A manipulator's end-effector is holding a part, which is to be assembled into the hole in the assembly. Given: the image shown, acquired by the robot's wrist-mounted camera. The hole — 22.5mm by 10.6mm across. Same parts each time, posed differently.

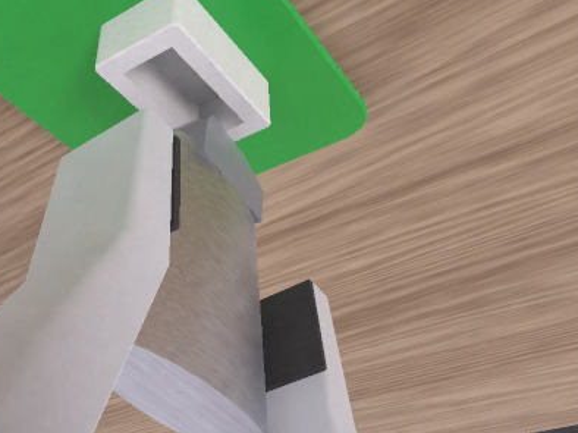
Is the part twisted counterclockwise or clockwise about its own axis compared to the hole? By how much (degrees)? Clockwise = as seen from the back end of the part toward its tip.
5.7 degrees clockwise
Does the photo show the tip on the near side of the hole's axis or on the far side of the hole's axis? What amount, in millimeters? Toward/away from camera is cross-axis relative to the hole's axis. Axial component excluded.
8.0 mm to the far side
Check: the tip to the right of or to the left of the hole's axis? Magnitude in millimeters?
5.7 mm right
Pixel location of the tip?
(216, 139)
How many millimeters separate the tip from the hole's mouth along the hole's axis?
2.6 mm

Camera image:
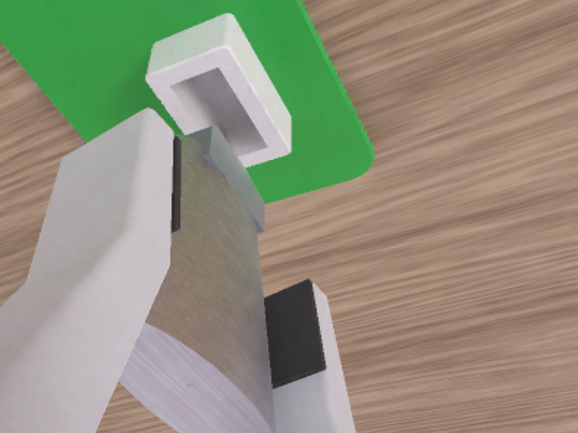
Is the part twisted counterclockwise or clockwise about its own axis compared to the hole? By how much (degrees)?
0.0 degrees
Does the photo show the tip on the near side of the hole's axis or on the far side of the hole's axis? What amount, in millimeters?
0.2 mm to the near side
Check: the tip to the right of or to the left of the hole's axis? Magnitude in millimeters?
0.2 mm right
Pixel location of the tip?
(218, 152)
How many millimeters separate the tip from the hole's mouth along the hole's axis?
10.1 mm

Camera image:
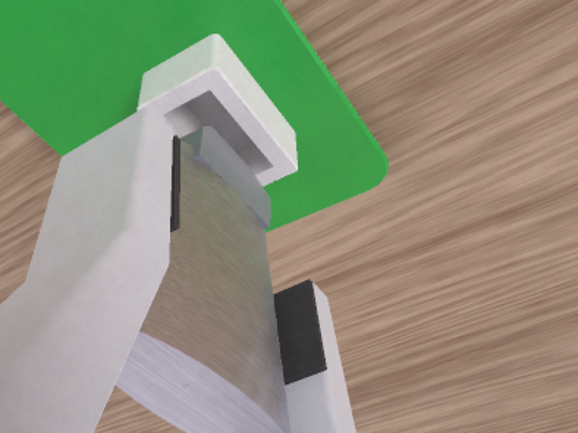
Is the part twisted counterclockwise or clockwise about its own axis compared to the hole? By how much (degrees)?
1.5 degrees counterclockwise
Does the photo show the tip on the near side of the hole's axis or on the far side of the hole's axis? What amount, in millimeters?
0.3 mm to the far side
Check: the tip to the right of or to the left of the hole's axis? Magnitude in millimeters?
0.2 mm left
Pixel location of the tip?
(218, 152)
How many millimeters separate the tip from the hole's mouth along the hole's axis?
2.8 mm

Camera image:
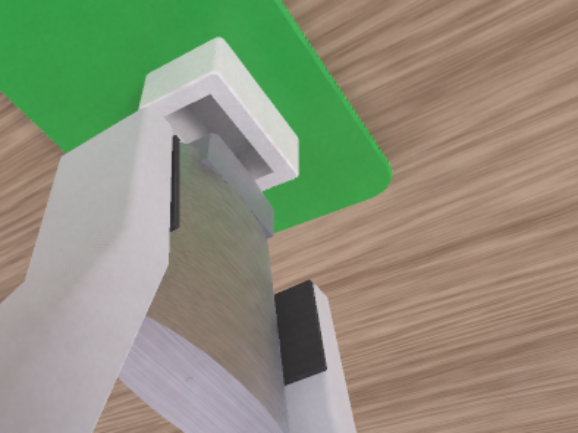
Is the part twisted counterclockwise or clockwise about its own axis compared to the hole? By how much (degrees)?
0.3 degrees counterclockwise
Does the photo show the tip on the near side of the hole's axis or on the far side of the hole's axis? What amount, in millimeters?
2.4 mm to the far side
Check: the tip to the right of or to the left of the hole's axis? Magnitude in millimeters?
1.1 mm right
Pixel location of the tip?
(224, 162)
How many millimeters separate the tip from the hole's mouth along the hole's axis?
2.1 mm

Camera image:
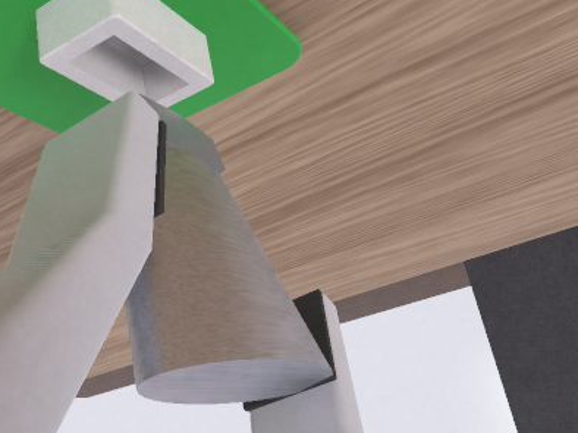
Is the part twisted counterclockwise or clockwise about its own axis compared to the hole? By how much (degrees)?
1.8 degrees counterclockwise
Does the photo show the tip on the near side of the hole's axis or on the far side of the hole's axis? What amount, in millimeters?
1.0 mm to the near side
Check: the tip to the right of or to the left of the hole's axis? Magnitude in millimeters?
1.7 mm right
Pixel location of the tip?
(146, 112)
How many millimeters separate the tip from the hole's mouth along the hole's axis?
9.0 mm

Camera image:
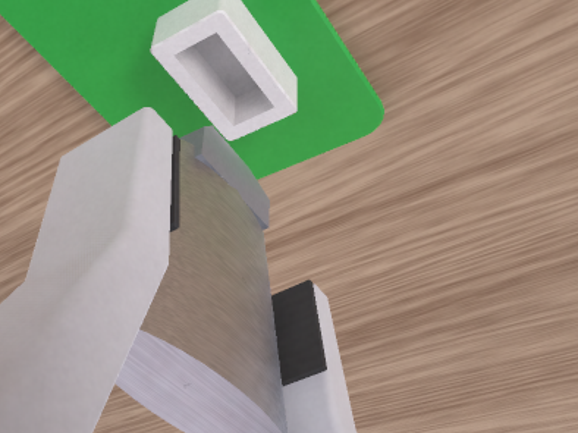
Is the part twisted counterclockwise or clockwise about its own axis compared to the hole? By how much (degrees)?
0.0 degrees
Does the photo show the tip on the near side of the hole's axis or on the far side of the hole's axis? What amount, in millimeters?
0.0 mm
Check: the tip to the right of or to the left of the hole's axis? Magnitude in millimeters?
0.0 mm
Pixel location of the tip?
(218, 152)
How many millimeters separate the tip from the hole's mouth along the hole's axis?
21.2 mm
